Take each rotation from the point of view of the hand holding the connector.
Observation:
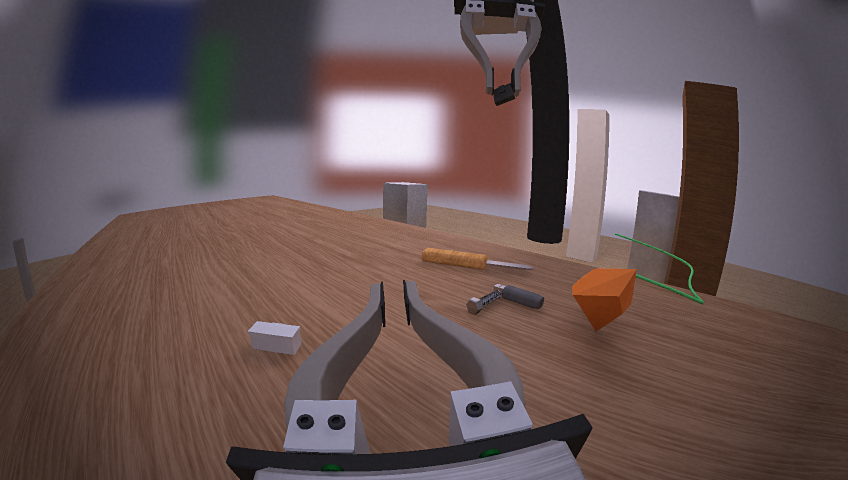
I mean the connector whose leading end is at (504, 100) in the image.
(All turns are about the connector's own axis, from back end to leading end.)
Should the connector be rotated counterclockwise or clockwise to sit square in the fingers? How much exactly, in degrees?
30.1 deg counterclockwise
